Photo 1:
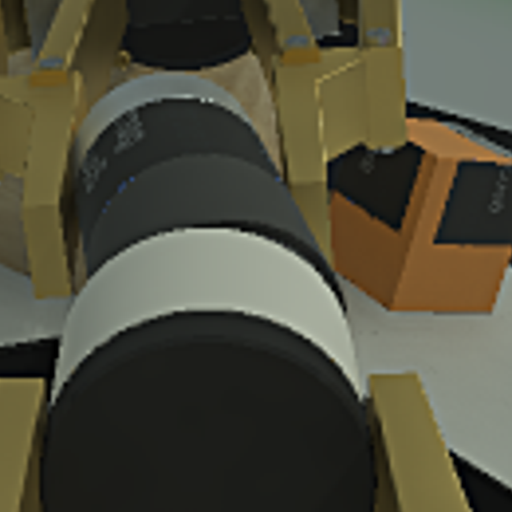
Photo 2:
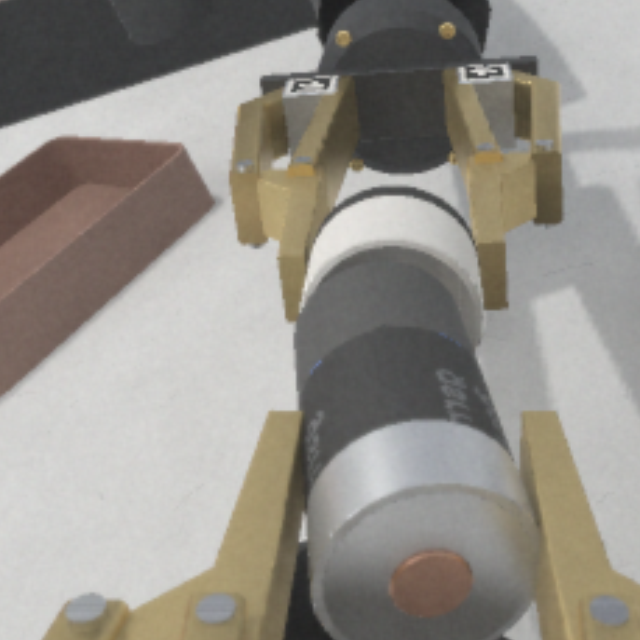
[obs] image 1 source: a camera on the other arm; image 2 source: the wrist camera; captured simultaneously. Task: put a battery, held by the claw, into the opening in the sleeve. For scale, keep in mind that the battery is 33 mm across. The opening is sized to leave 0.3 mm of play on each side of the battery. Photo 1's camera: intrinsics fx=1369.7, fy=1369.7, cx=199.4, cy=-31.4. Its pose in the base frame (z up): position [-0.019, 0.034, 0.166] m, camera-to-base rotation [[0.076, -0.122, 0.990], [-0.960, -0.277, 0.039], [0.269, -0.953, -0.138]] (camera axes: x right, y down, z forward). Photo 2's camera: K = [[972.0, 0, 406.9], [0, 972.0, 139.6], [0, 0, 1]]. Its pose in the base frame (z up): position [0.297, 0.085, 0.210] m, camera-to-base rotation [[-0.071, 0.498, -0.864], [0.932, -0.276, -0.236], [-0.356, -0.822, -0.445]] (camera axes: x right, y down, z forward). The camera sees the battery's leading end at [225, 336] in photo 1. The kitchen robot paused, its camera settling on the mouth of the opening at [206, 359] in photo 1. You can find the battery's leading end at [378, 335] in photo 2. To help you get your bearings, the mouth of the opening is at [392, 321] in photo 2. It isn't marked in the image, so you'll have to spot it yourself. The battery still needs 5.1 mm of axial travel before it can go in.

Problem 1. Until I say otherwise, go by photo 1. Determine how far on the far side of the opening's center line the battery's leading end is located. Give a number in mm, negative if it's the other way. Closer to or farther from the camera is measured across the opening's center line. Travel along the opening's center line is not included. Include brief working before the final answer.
Photo 1: tip at [225, 336], opening at [206, 359]
Photo 2: tip at [378, 335], opening at [392, 321]
Let g be the gap along the axis, d the offset away from photo 1's camera, and s the offset to the right in photo 1
s ≈ 2.5 mm
In photo 1 it looks 2.8 mm out along the axis: 0.52 g - 0.85 d + 0.01 s = 2.8
In photo 2 it looks 2.8 mm out along the axis: 0.52 g + 0.85 d + 0.09 s = 2.8
Solving: g = 5.1 mm, d = -0.1 mm
Answer: -0.1
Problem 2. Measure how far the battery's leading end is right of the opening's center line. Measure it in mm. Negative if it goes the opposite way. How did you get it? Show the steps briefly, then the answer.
Tip at [225, 336], opening at [206, 359]
Gap along the axis ≈ 5.1 mm
Pushed straight in, it lands at [226, 357]
Its miss has a component of 20.0 px right
Scale that way ≈ 7.85 px/mm
Offset = 20.0 / 7.85 = 2.5 mm
Answer: 2.5
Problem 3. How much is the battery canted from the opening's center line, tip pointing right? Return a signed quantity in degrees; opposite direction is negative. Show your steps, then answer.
Tip at [225, 336]
50 mm back along its center line: [174, 186]
If it were straight, that would be at [219, 177]
The difference has a component of 45.2 px left
At about 6.02 px/mm, that's 45.2 / 6.02 = 7.5 mm
Its rear end leans asin(7.5 / 50) = 9° that way, so its tip points right
Answer: 9
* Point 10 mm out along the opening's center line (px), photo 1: [205, 318]
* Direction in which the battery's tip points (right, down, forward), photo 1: [0.15, 0.24, -0.96]
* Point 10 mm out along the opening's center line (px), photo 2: [390, 349]
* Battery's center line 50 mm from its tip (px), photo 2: [418, 521]
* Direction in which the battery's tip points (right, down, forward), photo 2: [-0.15, -0.37, 0.92]
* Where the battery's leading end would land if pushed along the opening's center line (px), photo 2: [379, 321]
